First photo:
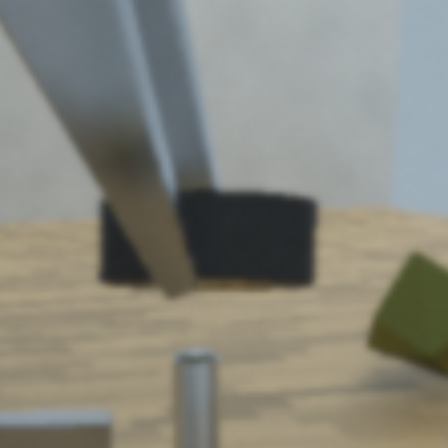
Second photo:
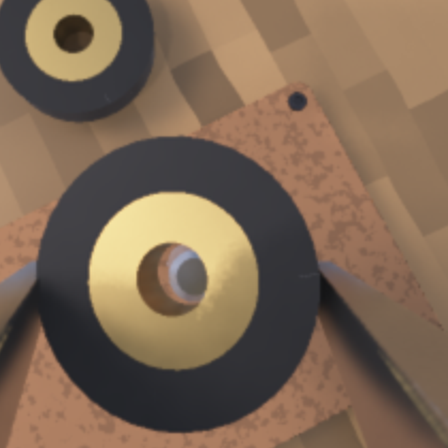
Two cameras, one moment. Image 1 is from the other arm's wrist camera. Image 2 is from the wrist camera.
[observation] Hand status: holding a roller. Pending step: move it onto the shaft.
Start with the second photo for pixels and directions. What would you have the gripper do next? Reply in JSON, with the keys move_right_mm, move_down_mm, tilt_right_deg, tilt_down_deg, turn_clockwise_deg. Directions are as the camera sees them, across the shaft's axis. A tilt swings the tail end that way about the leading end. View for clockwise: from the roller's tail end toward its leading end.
{"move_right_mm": 1.6, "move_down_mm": 1.7, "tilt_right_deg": 11, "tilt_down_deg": 0, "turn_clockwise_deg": 0}
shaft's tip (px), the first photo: (196, 351)
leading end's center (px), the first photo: (205, 285)
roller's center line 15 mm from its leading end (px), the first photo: (207, 210)
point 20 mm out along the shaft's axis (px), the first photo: (196, 253)
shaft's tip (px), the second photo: (194, 276)
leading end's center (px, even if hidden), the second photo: (188, 271)
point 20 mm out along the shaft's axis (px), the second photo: (200, 285)
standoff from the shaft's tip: 13.3 mm
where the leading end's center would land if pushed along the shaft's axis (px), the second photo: (186, 267)
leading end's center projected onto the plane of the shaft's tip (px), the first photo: (206, 350)
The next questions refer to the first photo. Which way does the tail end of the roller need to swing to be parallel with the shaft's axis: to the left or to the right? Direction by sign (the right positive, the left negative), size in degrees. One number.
-2
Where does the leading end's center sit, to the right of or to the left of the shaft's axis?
right
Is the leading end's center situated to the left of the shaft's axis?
no
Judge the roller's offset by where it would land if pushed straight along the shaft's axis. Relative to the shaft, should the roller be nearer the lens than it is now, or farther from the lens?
Nearer
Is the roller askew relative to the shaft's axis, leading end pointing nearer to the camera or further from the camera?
nearer
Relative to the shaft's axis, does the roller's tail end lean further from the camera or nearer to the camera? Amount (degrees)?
further, 11 degrees
